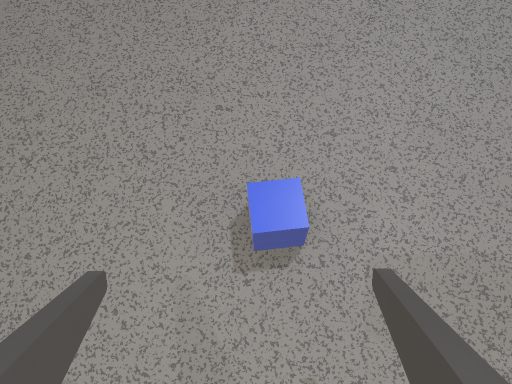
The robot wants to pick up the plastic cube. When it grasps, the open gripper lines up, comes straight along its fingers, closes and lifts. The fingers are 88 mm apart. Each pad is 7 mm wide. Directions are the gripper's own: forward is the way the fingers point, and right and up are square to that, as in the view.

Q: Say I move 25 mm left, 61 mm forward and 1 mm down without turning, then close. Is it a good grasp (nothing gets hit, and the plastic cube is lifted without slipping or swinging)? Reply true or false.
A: false

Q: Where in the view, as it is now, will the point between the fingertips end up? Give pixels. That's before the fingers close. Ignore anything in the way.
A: [192, 212]

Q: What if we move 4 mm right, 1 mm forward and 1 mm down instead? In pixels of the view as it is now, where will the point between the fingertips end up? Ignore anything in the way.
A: [251, 279]

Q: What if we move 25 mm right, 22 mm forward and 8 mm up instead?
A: [307, 228]

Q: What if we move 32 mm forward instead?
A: [242, 236]

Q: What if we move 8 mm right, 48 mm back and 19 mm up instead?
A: [265, 318]
